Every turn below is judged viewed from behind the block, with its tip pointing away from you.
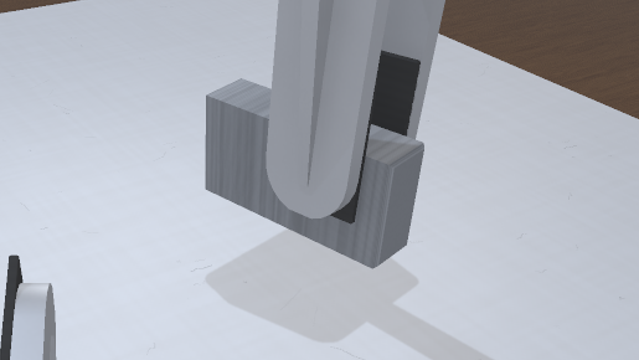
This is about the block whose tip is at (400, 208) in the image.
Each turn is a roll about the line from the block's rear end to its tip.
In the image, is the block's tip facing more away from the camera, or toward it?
Toward
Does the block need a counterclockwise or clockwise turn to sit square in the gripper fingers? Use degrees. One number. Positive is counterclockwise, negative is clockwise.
4.7
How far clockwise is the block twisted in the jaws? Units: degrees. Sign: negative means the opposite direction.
4.7
